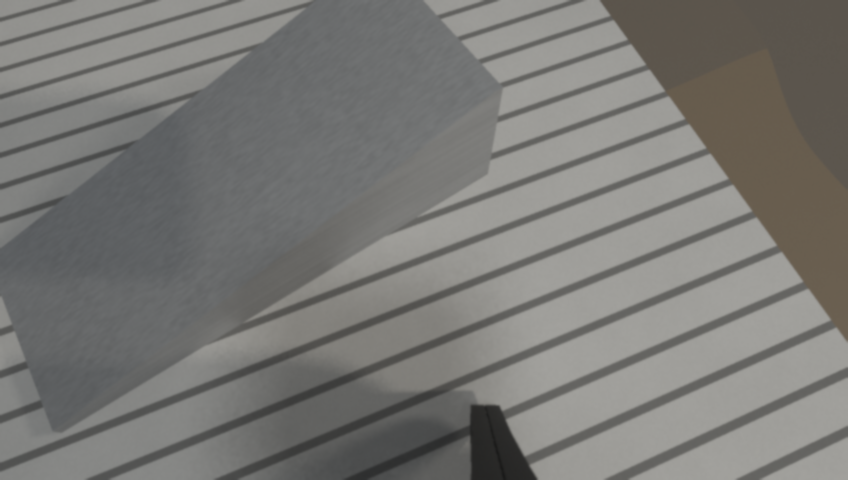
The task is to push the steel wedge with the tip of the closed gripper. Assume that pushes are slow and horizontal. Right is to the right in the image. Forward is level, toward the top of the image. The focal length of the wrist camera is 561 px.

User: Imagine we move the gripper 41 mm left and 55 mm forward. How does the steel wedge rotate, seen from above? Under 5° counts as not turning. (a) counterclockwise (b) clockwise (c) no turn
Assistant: c

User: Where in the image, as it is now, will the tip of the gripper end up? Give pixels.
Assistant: [298, 172]

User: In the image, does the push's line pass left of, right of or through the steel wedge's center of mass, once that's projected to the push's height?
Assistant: Through it

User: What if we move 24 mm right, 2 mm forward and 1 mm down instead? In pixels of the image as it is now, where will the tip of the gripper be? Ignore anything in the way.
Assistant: [606, 406]
